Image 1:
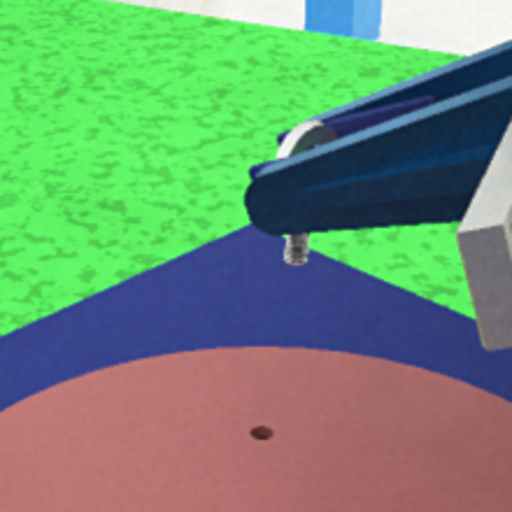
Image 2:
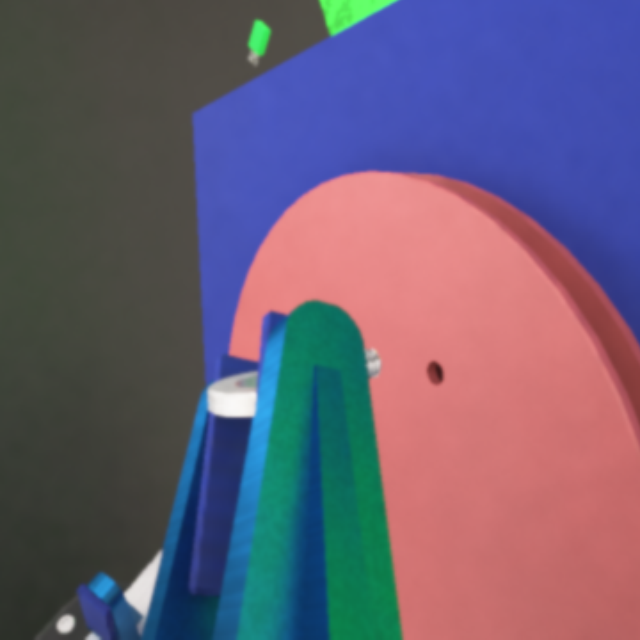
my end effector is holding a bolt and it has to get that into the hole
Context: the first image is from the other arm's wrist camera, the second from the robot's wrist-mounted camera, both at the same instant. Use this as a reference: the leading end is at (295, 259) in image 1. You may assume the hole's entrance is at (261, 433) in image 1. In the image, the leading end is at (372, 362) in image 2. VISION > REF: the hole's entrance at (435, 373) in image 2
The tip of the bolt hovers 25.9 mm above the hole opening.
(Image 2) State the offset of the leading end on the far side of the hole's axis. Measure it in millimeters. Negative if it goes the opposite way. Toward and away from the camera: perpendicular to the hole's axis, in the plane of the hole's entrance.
-16.0

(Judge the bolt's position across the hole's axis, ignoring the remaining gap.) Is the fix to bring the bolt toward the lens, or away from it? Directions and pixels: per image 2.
Away from the lens, 16.0 mm.

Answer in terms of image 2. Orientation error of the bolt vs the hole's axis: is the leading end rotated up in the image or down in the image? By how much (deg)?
Up, 3°

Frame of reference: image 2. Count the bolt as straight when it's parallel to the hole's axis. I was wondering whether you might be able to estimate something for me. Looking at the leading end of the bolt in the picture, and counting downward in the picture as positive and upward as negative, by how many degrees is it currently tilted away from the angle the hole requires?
-3°

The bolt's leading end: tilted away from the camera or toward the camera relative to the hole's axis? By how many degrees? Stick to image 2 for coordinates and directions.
Away, 1°
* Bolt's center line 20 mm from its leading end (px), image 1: (307, 148)
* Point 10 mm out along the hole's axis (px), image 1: (262, 385)
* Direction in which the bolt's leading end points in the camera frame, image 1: [-0.06, 0.75, 0.66]
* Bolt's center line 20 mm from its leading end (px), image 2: (245, 395)
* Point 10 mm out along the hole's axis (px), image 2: (392, 382)
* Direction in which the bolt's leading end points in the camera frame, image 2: [0.79, -0.06, 0.61]
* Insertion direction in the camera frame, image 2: [0.81, -0.01, 0.59]
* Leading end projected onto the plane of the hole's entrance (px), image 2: (497, 340)
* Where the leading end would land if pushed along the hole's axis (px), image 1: (290, 385)
